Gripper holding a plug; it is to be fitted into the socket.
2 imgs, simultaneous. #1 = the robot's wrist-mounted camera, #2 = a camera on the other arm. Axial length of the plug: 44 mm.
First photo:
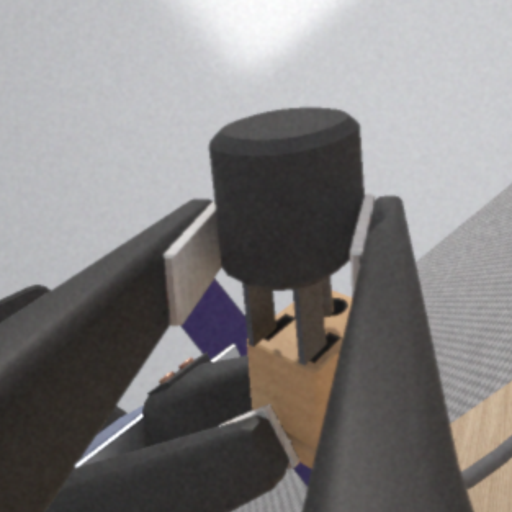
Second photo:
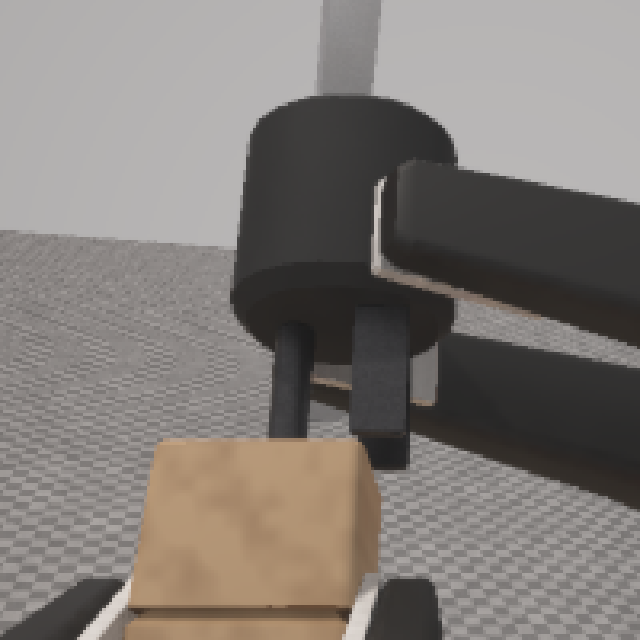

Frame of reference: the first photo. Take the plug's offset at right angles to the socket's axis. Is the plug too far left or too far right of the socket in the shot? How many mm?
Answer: Left, 2.4 mm

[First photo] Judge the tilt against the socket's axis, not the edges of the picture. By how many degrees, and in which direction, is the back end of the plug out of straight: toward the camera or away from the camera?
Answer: 2°, away from the camera

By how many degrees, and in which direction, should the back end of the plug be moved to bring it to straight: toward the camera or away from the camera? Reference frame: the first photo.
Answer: 2°, toward the camera

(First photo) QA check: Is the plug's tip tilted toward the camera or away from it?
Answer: The tip is tilted 2° toward the camera.

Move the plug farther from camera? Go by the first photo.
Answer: Yes

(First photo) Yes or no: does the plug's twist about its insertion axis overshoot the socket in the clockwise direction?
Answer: No
